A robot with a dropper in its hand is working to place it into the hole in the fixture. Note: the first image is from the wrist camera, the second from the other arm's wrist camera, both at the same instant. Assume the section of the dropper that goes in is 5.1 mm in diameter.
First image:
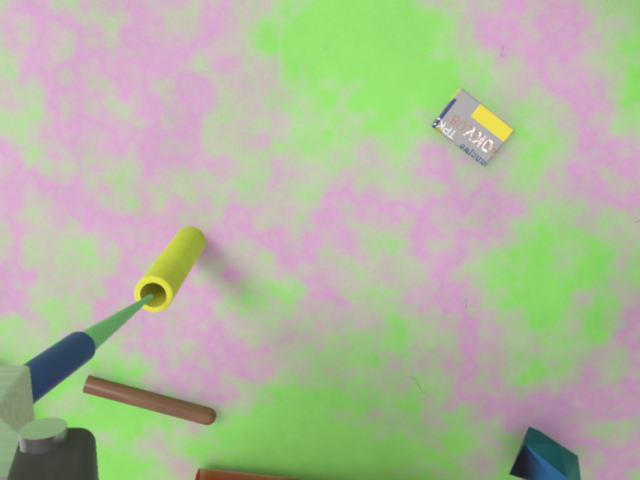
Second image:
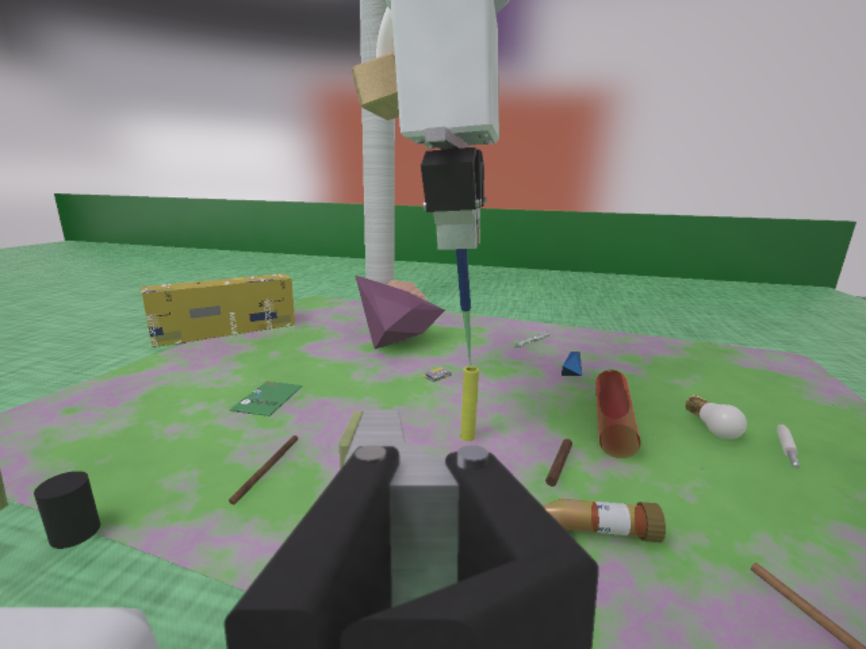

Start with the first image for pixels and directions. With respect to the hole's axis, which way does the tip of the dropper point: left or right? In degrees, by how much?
Right, 6°
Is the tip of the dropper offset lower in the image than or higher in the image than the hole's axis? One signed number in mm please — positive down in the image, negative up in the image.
-0.8
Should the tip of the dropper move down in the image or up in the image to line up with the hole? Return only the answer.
Down
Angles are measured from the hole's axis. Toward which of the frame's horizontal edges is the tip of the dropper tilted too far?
Toward the bottom edge
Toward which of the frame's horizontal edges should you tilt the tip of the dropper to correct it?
Toward the top edge
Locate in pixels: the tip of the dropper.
[151, 295]
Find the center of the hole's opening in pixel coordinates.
[153, 295]
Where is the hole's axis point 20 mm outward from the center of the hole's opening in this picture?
[132, 325]
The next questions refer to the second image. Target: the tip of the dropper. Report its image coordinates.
[470, 365]
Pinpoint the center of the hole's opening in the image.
[471, 369]
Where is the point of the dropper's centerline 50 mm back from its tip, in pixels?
[464, 292]
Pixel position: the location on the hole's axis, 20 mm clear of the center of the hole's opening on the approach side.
[473, 340]
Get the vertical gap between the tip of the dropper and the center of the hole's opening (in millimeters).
2.7 mm
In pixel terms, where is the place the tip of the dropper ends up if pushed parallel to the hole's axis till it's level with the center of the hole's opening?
[470, 368]
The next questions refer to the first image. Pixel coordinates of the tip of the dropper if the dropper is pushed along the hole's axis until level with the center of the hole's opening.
[153, 292]
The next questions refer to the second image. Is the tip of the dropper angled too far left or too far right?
Too far right
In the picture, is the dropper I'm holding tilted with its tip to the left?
No
